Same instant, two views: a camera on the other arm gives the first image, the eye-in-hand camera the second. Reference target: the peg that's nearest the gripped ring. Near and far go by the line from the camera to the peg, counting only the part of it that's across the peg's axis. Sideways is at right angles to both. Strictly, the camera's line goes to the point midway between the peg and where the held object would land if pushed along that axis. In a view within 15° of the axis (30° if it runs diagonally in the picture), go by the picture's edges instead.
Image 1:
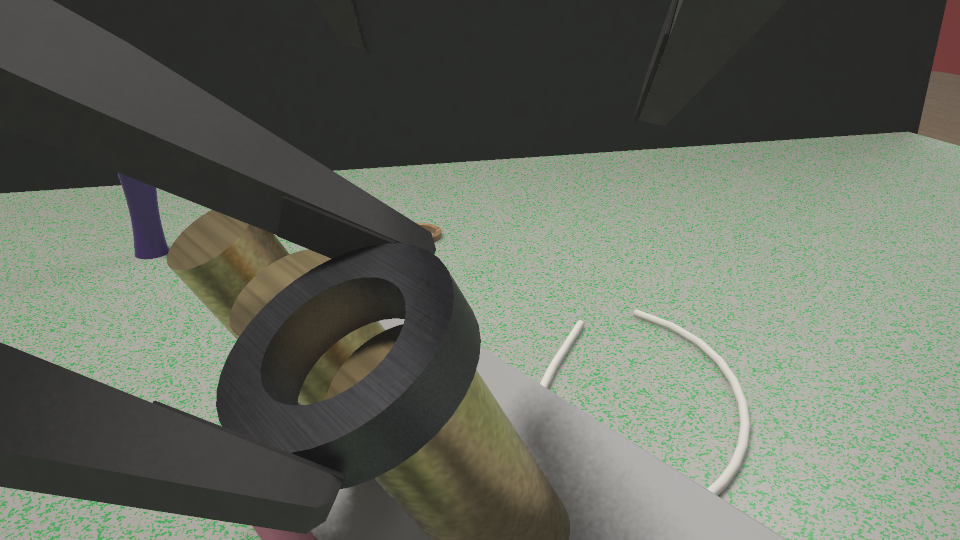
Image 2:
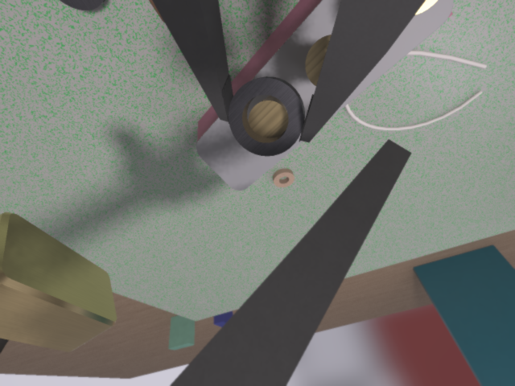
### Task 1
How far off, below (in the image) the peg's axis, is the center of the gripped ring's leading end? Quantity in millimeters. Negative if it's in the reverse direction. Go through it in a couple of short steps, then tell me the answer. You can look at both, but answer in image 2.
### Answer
Leading end at [268, 116], peg at [268, 122]
Gap along the axis ≈ 1.5 mm
Pushed straight on, it lands at [269, 115]
Its miss has a component of 7.3 px toward the top of the picture
Scale that way ≈ 1.9 px/mm
Offset = 7.3 / 1.9 = 3.8 mm
Final answer: -3.8
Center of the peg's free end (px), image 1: [391, 379]
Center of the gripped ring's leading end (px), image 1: [365, 377]
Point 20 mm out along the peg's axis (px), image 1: [322, 289]
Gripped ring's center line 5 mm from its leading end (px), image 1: [348, 357]
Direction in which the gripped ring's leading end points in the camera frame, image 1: [0.39, 0.69, 0.61]
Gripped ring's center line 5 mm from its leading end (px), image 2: [266, 117]
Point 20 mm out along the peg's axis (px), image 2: [260, 131]
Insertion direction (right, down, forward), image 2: [0.23, -0.46, 0.86]
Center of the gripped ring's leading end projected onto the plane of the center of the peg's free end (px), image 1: [369, 383]
